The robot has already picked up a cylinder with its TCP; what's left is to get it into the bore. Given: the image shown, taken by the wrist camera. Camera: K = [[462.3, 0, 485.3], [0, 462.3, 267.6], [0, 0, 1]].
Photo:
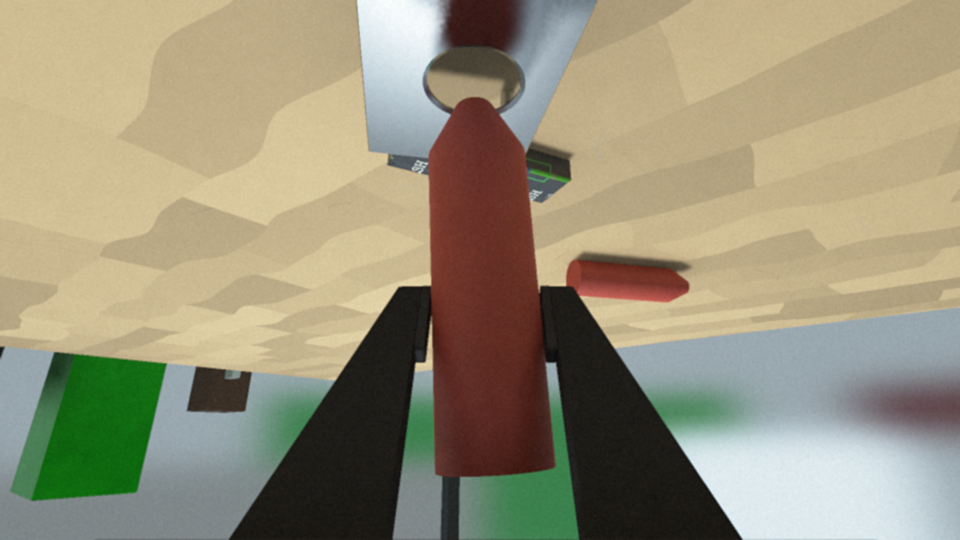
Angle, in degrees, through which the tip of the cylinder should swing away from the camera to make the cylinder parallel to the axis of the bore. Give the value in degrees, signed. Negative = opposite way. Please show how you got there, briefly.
If it were straight, the cylinder would be seen about 51° from end-on
It's seen about 52° from end-on
Its rear end leans 52 - 51 = 1° farther from the camera, so its tip points closer to the camera
=> 1
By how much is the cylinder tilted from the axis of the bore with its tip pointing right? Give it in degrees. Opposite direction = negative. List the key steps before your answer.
Tip at (474, 109)
50 mm back along its center line: (484, 281)
If it were straight, that would be at (472, 280)
The difference has a component of 12.1 px right
At about 4.12 px/mm, that's 12.1 / 4.12 = 2.9 mm
Its rear end leans asin(2.9 / 50) = 3° that way, so its tip points left
=> -3
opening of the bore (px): (474, 85)
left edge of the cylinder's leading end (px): (455, 110)
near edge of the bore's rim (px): (474, 49)
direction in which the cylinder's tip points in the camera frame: [-0.06, -0.95, 0.32]
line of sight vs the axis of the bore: 49°
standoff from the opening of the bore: 6.8 mm
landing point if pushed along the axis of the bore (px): (474, 89)
